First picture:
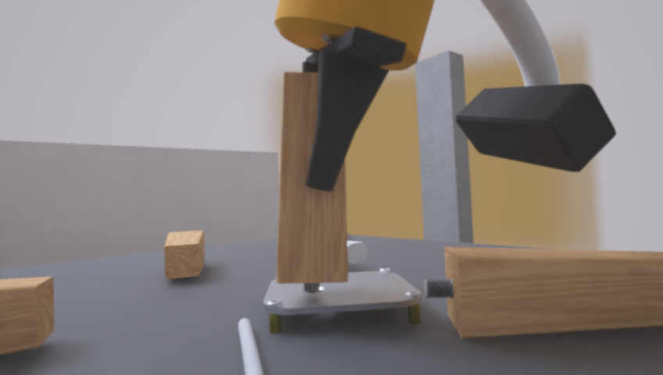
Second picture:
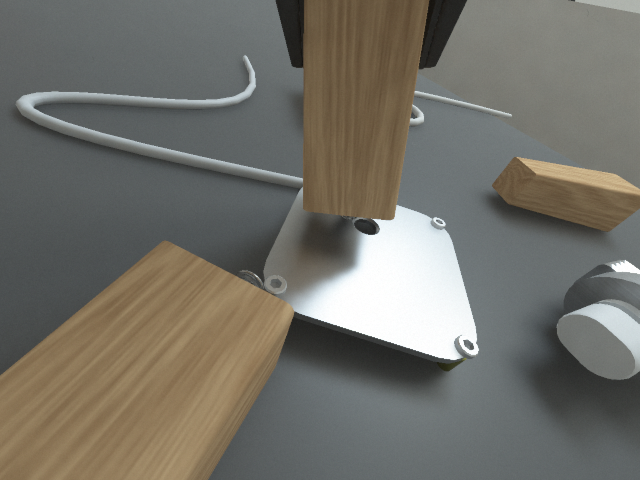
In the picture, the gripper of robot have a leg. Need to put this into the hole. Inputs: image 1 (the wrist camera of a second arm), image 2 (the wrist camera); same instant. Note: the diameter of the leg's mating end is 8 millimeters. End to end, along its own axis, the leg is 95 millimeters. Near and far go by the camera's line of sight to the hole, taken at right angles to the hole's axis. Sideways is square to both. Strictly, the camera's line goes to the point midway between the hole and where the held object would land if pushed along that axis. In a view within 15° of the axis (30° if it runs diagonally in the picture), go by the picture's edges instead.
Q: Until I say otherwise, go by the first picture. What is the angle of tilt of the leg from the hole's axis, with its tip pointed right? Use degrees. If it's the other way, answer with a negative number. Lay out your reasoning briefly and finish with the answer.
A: Tip at x=311, y=289
50 mm back along its center line: x=312, y=183
If it were straight, that would be at x=306, y=180
The difference has a component of 5.0 px right
At about 2.24 px/mm, that's 5.0 / 2.24 = 2.2 mm
Its back end leans asin(2.2 / 50) = 3° that way, so its tip points left
Answer: -3

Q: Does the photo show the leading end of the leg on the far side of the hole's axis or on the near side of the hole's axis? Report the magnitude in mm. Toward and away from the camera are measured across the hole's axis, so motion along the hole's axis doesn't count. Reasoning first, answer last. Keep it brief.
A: The first picture: tip at x=311, y=289, hole at x=313, y=289
The second picture: tip at x=350, y=214, hole at x=366, y=225
Let g be the gap along the axis, d the offset away from the first picture's camera, and s the offset to the right in the first picture
s ≈ -0.9 mm
In the first picture it looks 0.1 mm out along the axis: 0.97 g + 0.22 d = 0.1
In the second picture it looks -7.6 mm across the axis (right is positive): 0.98 d + 0.19 s = -7.6
Solving: g = 1.8 mm, d = -7.6 mm
Answer: 7.6 mm to the near side

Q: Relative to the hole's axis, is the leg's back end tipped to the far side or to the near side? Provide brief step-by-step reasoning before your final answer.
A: If it were straight, the leg would be seen about 77° from end-on
It's seen about 63° from end-on
Its back end leans 77 - 63 = 14° to the near side, so its tip points to the far side
Answer: near side
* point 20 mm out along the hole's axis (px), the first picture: x=311, y=247
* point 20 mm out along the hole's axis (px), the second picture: x=387, y=182
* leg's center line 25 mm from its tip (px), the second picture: x=355, y=153
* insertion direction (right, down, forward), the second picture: [-0.25, 0.70, 0.66]
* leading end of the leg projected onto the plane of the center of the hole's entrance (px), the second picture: x=348, y=217
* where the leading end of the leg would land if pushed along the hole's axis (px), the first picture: x=311, y=293
